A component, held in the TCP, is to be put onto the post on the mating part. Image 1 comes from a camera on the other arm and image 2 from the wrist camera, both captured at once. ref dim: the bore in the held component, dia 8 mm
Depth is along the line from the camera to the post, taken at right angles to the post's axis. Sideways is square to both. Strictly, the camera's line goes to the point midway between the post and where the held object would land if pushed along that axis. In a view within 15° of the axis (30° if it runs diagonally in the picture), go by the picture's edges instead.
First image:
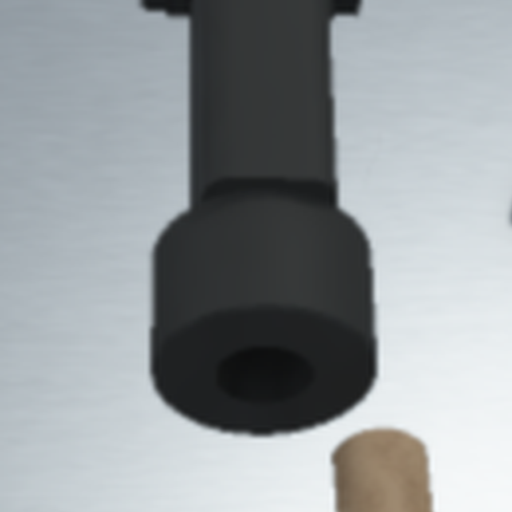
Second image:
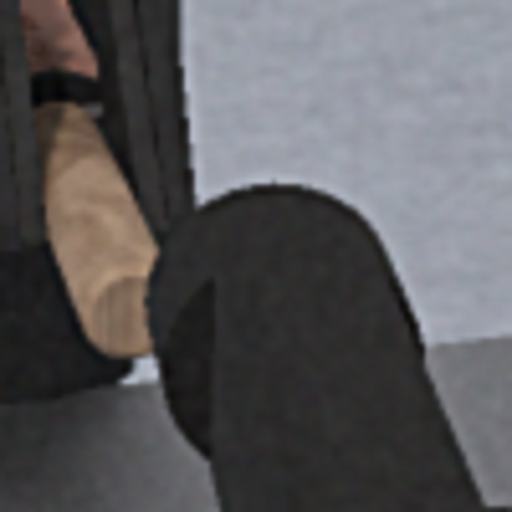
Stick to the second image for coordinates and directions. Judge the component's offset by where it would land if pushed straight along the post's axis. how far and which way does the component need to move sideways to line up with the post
9.5 mm left

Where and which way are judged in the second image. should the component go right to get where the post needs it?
no

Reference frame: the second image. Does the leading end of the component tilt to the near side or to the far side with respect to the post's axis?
near side

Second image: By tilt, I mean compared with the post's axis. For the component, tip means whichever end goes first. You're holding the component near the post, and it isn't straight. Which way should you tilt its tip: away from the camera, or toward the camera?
away
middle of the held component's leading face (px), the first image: (263, 375)
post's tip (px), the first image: (378, 445)
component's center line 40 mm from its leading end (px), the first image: (255, 16)
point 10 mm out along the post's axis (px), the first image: (368, 339)
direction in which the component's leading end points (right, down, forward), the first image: [-0.06, 0.82, -0.57]
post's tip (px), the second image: (133, 314)
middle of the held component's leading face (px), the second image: (269, 296)
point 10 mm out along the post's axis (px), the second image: (154, 361)
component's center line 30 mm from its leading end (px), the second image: (334, 492)
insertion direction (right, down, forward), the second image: [-0.04, -0.28, 0.96]
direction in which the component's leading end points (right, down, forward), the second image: [0.00, -0.37, 0.93]
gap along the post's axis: 5.0 mm
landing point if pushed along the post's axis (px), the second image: (256, 274)
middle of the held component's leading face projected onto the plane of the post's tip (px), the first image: (267, 429)

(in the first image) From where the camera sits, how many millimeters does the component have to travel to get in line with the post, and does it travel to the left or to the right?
8.7 mm, to the right

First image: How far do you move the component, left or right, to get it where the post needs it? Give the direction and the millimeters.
8.7 mm right
